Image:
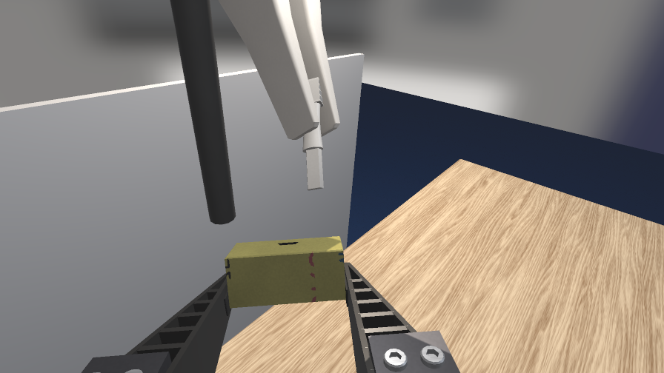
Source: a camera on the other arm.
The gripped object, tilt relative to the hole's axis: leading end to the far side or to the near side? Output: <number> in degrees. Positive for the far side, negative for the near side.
-27
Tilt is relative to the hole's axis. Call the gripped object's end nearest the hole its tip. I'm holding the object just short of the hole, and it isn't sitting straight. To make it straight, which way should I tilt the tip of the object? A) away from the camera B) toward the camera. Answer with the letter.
A
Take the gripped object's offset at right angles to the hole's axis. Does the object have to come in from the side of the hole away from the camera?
Yes
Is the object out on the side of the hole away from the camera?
Yes
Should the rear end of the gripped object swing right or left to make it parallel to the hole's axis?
Left
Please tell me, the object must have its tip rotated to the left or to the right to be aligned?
To the right.
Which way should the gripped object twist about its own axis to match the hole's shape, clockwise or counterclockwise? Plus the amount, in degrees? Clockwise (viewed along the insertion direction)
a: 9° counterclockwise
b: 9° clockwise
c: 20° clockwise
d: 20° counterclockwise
d
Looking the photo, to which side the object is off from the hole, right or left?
Right
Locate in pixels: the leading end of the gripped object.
(314, 188)
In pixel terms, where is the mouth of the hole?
(287, 243)
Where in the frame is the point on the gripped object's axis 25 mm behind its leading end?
(312, 133)
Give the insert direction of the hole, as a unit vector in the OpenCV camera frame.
[0.05, 0.99, 0.15]
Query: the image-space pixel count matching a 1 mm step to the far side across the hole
0.8
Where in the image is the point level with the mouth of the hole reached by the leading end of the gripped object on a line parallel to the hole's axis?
(317, 234)
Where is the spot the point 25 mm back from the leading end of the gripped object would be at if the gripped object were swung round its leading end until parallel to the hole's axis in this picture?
(311, 126)
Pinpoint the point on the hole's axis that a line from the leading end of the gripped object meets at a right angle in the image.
(284, 194)
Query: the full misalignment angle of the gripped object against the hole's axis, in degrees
27
